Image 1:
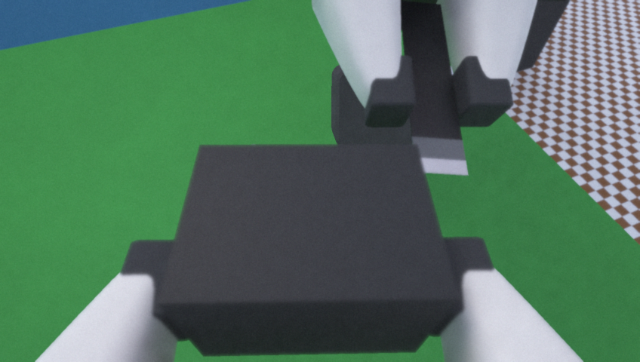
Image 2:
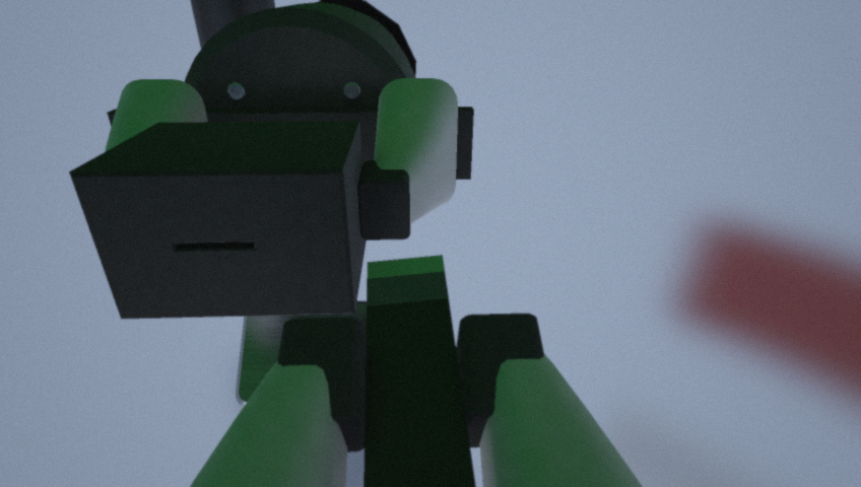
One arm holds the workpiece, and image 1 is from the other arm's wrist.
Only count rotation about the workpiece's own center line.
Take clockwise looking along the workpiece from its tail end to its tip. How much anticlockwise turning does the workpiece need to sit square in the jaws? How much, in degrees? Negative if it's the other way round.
-4
